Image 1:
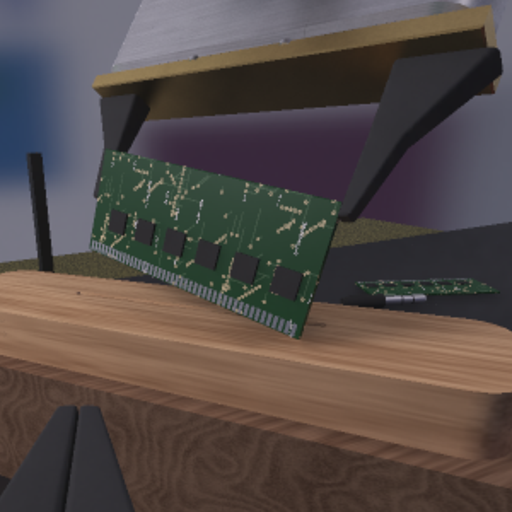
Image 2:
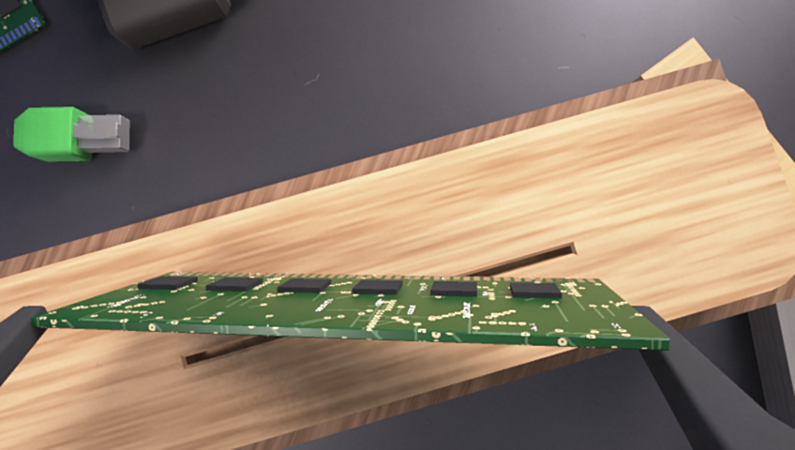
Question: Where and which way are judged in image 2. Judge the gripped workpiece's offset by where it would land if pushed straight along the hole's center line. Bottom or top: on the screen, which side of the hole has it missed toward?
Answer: top

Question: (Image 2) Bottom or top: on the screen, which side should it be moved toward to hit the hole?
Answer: bottom

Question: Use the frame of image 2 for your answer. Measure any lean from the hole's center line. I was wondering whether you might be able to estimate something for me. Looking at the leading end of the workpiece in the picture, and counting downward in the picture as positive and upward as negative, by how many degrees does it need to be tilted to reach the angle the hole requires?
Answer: +10°

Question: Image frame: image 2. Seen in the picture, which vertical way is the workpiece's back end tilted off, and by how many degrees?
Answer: Down, 10°

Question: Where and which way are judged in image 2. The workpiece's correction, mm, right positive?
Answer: 1.7 mm

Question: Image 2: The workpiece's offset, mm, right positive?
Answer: -1.7 mm

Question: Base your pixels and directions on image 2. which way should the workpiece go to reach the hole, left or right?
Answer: right

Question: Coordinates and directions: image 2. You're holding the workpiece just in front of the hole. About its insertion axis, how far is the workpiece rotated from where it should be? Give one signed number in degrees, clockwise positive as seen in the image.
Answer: +16°

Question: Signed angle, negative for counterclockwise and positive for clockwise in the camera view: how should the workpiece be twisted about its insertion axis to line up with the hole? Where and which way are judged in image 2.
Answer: -16°

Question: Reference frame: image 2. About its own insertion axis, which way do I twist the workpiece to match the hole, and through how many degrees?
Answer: Counterclockwise, through 16 degrees.

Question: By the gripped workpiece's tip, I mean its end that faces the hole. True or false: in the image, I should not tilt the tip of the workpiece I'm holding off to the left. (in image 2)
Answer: False

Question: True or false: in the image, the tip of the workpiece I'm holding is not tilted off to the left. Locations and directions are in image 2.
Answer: True
